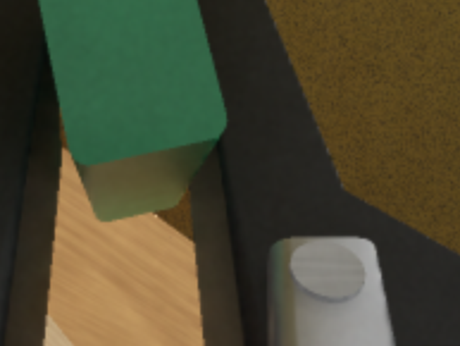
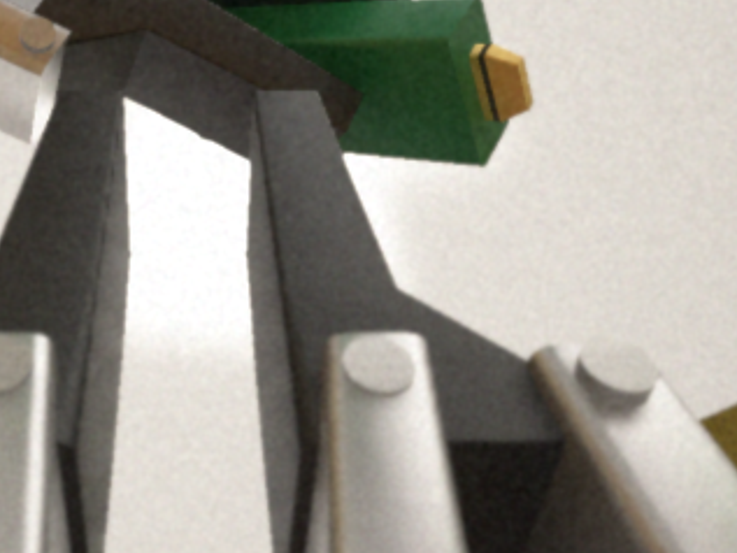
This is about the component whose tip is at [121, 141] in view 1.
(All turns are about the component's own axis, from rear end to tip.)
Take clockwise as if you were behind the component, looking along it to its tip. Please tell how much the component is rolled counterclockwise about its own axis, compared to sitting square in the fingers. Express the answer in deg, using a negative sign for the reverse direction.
12
